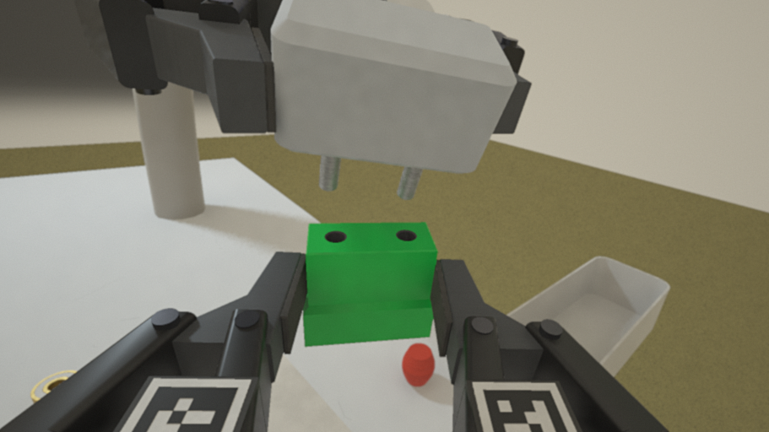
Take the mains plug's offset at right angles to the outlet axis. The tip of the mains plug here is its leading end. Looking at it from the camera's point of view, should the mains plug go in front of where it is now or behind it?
behind
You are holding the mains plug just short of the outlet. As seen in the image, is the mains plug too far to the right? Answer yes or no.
No
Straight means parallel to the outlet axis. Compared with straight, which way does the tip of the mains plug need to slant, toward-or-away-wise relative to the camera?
Toward the camera
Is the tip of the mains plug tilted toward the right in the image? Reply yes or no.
no
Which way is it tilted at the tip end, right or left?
left
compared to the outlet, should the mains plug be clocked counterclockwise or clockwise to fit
counterclockwise
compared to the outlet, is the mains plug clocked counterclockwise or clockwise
clockwise
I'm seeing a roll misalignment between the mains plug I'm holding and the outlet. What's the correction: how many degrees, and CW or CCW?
3° CCW
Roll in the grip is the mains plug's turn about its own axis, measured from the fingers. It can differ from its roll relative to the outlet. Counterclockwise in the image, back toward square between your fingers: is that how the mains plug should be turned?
Yes
